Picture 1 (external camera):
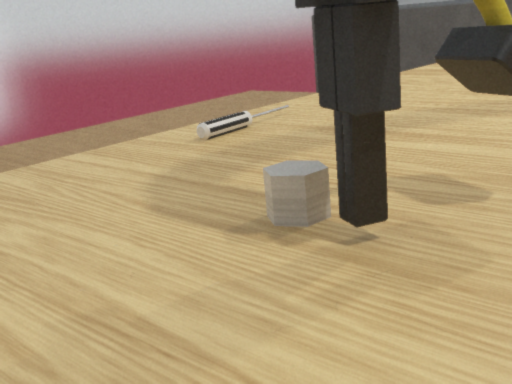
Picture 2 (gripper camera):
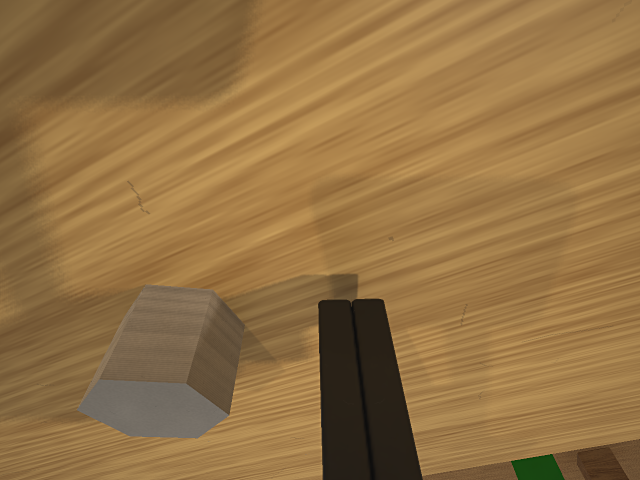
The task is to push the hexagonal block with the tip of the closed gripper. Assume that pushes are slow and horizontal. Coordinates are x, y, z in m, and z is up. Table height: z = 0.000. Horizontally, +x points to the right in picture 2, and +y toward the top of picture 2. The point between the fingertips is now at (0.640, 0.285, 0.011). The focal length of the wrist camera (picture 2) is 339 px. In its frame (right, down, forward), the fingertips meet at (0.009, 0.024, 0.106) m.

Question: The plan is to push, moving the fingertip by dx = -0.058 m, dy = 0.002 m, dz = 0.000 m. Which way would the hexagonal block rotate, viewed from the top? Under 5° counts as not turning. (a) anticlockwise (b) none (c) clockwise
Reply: a

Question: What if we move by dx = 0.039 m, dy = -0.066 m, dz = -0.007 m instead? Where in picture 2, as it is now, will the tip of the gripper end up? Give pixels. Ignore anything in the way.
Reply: (426, 393)
